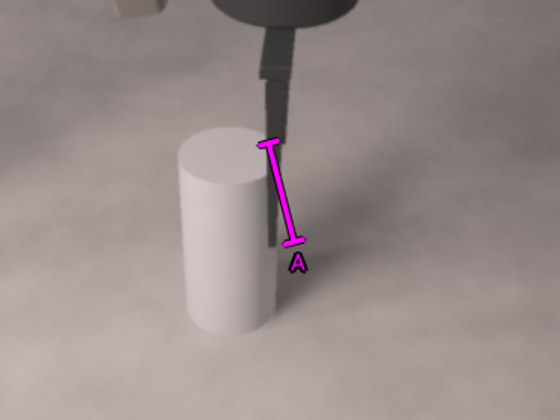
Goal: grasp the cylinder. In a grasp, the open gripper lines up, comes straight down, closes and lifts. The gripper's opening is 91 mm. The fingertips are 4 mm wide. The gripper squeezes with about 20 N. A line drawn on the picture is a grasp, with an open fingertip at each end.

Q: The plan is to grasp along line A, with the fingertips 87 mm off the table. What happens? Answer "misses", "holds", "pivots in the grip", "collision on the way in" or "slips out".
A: slips out
